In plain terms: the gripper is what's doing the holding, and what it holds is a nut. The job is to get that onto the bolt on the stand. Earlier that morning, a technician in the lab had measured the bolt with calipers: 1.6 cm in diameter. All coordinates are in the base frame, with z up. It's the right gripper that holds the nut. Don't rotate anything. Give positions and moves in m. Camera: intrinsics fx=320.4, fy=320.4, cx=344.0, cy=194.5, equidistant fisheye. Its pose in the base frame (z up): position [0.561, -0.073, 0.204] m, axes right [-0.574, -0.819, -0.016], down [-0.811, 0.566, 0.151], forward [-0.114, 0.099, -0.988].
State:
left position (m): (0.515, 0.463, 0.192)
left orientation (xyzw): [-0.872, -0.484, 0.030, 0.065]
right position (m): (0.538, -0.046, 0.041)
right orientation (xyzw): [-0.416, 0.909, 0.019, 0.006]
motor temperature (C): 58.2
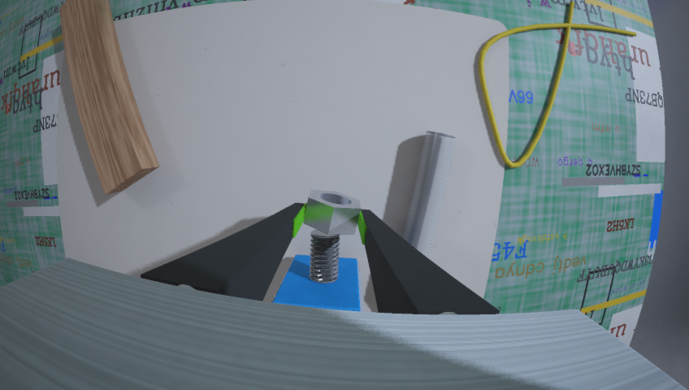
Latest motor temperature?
58.2 C

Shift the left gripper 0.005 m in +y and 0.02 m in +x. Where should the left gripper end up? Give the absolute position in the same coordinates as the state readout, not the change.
(0.535, 0.468, 0.192)
